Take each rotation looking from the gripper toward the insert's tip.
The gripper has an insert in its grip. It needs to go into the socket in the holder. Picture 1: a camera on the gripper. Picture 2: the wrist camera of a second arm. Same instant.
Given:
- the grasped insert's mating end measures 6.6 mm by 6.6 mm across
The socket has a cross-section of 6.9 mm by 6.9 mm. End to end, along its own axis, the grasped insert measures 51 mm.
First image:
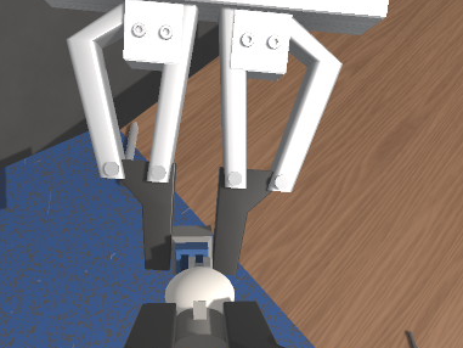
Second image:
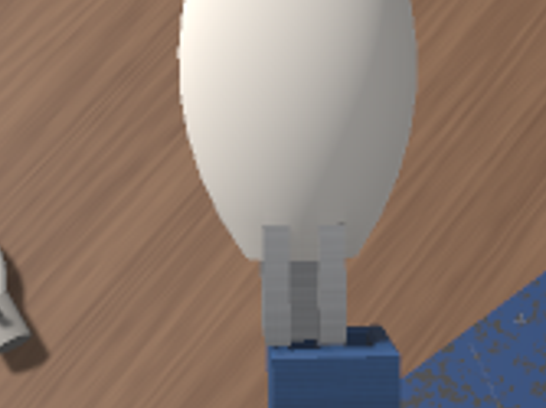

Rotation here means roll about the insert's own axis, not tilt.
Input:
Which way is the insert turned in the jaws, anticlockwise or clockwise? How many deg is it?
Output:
0 degrees
